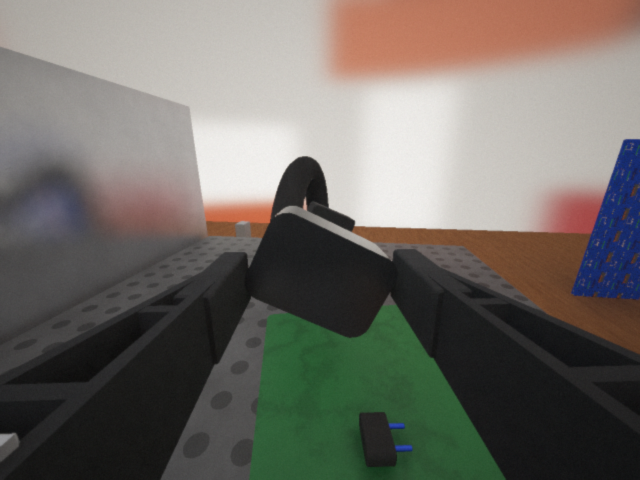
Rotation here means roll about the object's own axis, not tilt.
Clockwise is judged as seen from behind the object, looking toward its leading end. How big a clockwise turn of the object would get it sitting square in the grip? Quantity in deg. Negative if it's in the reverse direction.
-27

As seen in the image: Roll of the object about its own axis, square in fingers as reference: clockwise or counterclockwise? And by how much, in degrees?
27° clockwise
